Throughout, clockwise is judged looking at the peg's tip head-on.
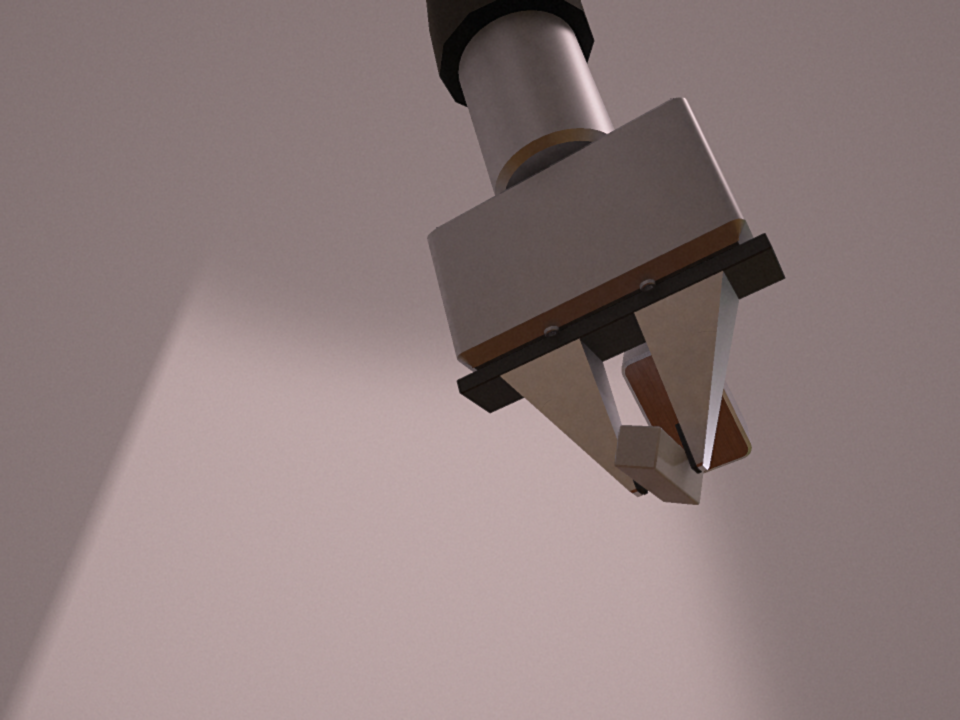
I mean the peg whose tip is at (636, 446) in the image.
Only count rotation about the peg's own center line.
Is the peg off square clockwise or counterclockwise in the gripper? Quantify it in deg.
Clockwise, 26.9°
